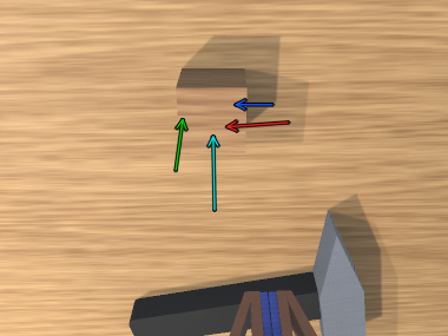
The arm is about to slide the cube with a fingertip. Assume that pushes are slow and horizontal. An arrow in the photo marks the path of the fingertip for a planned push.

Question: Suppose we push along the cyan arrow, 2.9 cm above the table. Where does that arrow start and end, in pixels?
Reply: From (214, 210) to (213, 136)

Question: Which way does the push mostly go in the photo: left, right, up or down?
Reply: up

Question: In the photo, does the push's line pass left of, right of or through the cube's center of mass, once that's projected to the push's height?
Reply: Through it

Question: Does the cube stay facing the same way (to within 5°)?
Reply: Yes
